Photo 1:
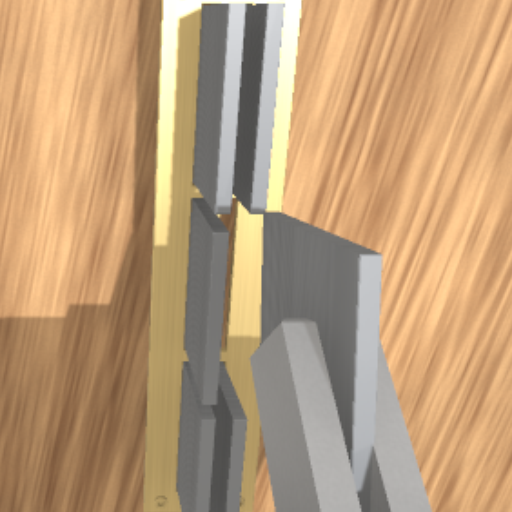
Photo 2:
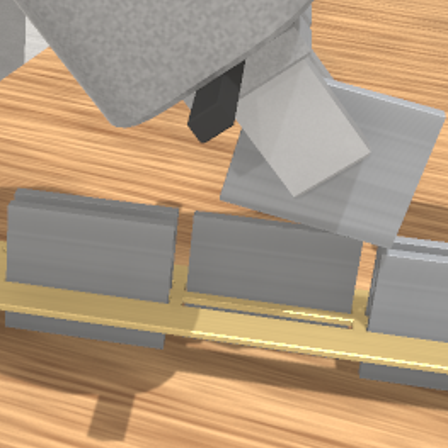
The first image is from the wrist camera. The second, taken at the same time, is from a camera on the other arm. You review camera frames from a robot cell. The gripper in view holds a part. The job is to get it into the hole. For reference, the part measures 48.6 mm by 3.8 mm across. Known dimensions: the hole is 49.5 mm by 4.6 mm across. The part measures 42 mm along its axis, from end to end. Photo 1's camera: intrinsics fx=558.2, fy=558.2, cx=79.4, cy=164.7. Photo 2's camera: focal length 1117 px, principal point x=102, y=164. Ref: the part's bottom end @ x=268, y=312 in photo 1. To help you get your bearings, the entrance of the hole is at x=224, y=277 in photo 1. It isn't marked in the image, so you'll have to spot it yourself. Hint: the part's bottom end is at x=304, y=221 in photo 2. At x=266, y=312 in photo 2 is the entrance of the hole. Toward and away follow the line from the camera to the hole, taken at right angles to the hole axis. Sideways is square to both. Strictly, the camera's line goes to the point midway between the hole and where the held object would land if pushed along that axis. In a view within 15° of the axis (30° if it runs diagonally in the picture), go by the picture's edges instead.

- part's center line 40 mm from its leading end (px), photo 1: x=359, y=395
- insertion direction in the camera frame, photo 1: [0.00, -0.25, 0.97]
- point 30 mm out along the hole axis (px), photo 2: x=279, y=222
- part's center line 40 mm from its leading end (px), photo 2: x=351, y=94
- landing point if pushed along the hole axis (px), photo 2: x=289, y=319
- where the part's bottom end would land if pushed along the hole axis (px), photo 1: x=232, y=256

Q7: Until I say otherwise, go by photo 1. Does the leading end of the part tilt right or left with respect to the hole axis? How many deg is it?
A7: left, 7.3°

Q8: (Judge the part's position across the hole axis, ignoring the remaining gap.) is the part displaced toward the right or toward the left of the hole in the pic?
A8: toward the right

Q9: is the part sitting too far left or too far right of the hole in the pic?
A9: too far right

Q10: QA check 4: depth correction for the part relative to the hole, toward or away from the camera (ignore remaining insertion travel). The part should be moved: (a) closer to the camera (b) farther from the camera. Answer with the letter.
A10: b

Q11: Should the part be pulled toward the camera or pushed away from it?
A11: pushed

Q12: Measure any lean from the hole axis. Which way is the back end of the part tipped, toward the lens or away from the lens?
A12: Toward the lens

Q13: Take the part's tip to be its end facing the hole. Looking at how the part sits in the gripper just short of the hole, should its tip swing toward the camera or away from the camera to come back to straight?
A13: Its tip should swing 7.3° toward the camera.

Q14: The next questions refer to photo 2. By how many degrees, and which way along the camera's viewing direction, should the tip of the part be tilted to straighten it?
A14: 2.0° toward the camera

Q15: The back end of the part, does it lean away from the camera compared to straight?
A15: No
